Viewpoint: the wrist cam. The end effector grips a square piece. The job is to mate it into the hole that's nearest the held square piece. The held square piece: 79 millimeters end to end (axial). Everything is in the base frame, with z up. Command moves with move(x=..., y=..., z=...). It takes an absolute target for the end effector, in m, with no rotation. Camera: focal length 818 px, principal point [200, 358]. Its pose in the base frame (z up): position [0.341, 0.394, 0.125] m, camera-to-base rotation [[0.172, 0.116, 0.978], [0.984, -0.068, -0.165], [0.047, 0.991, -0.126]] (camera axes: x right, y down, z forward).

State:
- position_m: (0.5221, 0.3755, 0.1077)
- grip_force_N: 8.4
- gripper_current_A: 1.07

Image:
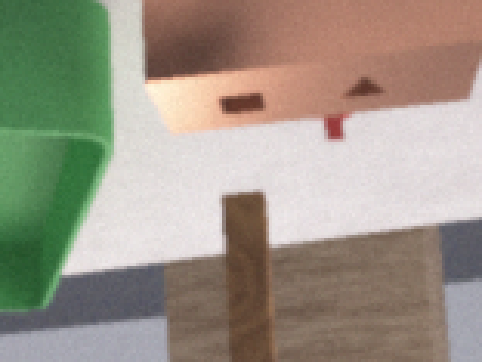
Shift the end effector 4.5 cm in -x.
move(x=0.4771, y=0.3755, z=0.1077)
